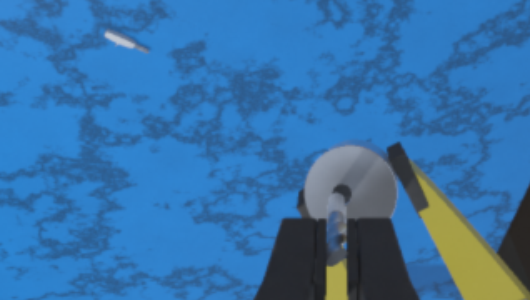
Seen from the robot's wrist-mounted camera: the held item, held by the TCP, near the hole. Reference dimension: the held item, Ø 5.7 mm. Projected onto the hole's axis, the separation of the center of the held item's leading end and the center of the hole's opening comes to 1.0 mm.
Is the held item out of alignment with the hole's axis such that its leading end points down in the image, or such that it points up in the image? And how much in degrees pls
Down, 0.2°
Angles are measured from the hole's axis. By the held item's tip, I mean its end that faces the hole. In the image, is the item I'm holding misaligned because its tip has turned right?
No
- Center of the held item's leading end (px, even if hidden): (336, 201)
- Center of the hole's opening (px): (341, 194)
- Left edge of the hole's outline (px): (331, 194)
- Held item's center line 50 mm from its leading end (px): (336, 235)
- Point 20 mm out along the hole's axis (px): (335, 205)
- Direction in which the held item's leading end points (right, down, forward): [0.00, 0.09, 1.00]
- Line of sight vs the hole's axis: 10.9°
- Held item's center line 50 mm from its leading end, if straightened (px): (317, 235)
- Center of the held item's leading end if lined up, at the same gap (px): (341, 194)
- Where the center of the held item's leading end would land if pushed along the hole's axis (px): (336, 200)
